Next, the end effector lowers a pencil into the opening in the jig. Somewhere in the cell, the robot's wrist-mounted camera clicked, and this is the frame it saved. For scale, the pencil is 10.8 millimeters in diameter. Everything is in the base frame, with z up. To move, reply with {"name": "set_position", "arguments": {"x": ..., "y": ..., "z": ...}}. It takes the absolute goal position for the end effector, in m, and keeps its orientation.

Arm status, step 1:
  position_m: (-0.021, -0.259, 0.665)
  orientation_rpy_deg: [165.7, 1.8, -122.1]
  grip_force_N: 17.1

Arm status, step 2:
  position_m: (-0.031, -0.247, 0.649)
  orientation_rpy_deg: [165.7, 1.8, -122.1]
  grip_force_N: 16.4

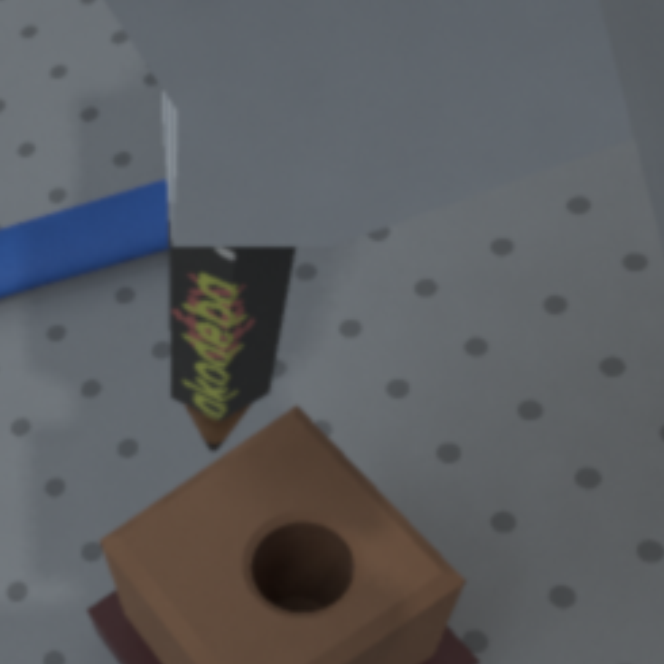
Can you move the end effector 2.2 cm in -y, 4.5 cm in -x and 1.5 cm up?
{"name": "set_position", "arguments": {"x": -0.076, "y": -0.269, "z": 0.664}}
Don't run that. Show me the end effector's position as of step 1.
(-0.021, -0.259, 0.665)
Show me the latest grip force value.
16.4 N
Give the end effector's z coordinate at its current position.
0.649
